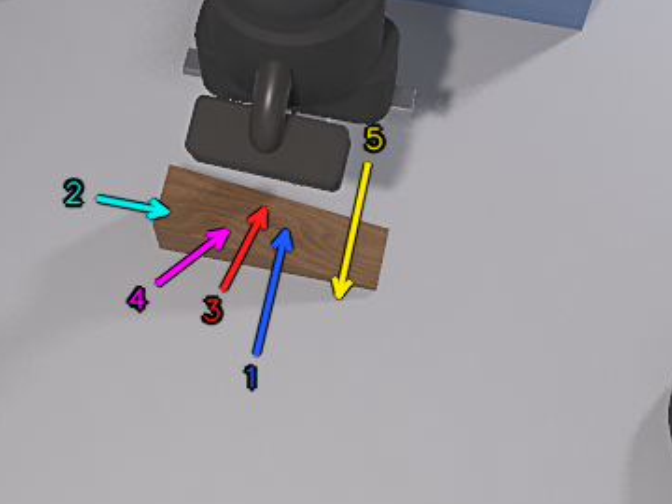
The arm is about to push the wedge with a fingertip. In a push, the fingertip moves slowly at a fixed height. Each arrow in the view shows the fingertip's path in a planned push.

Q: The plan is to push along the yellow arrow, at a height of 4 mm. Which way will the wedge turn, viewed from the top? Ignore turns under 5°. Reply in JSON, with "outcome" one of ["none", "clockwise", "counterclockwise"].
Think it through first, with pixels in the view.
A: The push goes from [367, 164] to [339, 295].
In the view, it goes mostly down.
The center of mass is at [243, 226]. Projected to the push's height, it's at [244, 230].
The push's line passes right of the center of mass.
Pushing down, right of the center of mass, turns it clockwise.
Answer: {"outcome": "clockwise"}
